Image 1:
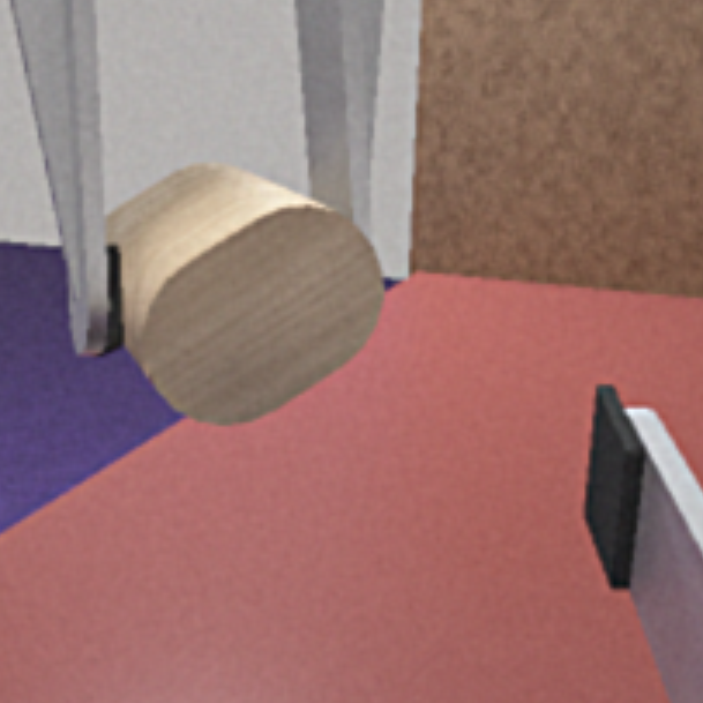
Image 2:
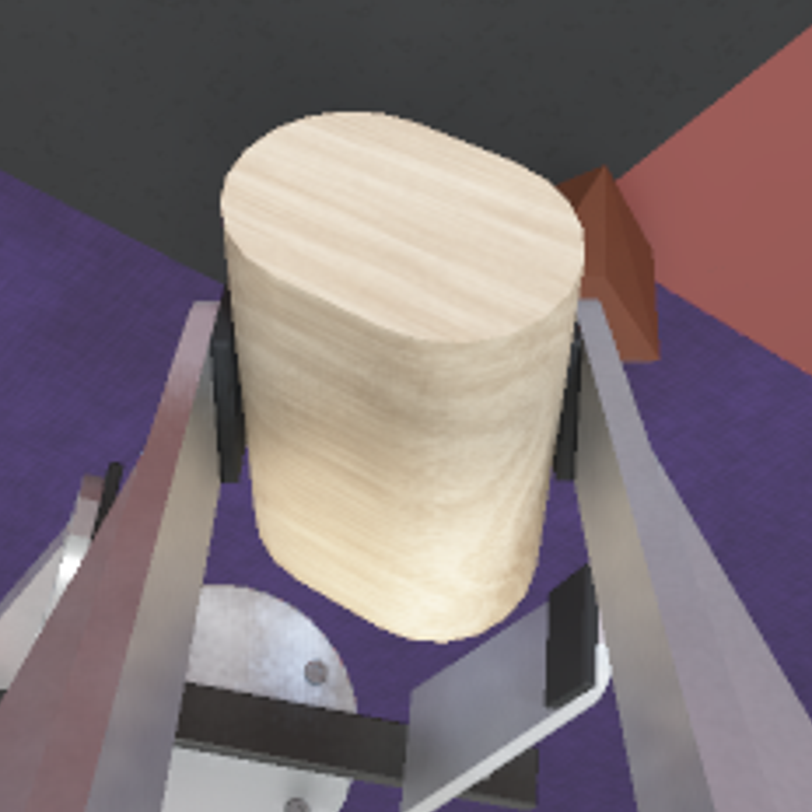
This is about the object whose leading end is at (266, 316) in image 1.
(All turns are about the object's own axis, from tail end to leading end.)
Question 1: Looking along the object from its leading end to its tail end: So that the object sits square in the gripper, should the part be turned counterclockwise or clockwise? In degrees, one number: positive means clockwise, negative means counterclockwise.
32
